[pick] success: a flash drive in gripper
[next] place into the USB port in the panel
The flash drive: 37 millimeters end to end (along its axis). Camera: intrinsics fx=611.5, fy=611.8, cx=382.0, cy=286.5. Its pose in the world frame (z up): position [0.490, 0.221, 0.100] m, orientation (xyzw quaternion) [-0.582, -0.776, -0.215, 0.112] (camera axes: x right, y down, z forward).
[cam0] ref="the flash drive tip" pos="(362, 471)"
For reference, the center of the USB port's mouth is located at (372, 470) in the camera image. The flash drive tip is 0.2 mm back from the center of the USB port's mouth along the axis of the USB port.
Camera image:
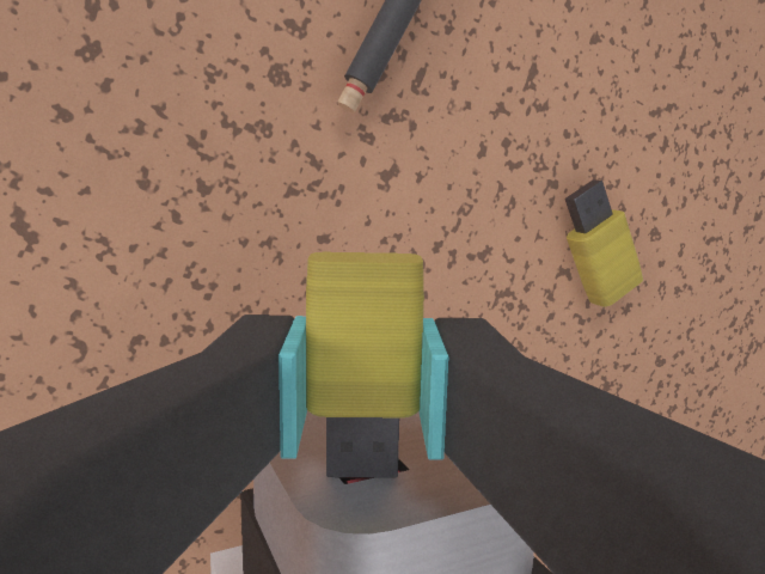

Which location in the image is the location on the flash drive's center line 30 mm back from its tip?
(365, 300)
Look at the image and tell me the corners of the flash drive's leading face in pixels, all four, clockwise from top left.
(327, 464), (396, 465), (397, 478), (326, 478)
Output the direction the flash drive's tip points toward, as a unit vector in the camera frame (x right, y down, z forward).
[-0.02, 0.98, 0.21]
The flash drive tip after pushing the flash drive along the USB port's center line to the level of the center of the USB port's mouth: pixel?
(362, 472)
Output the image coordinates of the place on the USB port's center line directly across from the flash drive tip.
(372, 469)
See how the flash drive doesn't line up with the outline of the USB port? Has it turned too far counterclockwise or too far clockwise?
clockwise
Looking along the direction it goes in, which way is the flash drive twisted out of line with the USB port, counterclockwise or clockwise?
It's twisted 24° clockwise out of line.
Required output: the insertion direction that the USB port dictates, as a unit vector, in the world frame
[0.95, 0.31, 0.00]
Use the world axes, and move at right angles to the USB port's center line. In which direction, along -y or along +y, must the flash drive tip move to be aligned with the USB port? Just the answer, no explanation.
+y
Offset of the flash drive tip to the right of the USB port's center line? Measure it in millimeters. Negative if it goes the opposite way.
-1.7
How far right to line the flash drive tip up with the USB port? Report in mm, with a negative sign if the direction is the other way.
1.7
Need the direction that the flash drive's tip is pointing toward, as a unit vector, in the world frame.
[0.95, 0.30, 0.00]
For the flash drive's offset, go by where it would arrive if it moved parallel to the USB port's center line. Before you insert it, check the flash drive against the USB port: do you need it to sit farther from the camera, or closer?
Farther
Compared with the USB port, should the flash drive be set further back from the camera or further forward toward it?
Further back
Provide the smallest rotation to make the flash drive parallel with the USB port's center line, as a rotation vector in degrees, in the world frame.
[0, 0, 0]
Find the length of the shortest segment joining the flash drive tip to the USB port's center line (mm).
1.8 mm
